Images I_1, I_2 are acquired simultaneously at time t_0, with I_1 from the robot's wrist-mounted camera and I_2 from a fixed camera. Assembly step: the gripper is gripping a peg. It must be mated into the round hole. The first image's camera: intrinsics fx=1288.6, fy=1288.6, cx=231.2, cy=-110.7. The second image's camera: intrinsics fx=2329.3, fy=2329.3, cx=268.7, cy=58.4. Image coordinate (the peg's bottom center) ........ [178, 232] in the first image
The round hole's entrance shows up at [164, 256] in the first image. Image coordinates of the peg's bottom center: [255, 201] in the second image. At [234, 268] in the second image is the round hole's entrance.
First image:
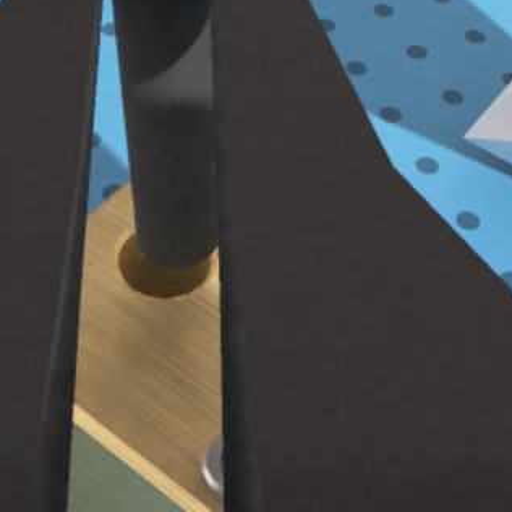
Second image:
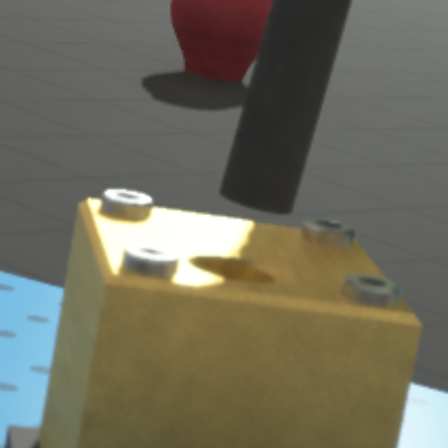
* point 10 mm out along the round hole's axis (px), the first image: [166, 195]
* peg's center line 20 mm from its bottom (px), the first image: [169, 104]
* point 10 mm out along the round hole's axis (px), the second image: [249, 188]
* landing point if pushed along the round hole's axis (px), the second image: [244, 263]
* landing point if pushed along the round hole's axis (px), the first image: [177, 279]

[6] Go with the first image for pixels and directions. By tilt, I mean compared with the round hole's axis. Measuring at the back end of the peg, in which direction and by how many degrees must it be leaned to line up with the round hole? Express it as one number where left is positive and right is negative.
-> -4°

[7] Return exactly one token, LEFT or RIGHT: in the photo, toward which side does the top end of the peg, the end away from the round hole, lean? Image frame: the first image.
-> LEFT

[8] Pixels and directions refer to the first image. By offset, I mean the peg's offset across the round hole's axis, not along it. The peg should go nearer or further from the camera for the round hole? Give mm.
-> Further, 3 mm.

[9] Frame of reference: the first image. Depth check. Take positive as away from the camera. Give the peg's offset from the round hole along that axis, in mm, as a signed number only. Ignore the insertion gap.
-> -3

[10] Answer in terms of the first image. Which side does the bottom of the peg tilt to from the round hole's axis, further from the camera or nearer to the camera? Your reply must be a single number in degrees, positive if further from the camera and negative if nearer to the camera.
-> 3

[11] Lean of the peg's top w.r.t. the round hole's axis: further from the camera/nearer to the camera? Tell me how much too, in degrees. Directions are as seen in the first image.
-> 3 deg nearer
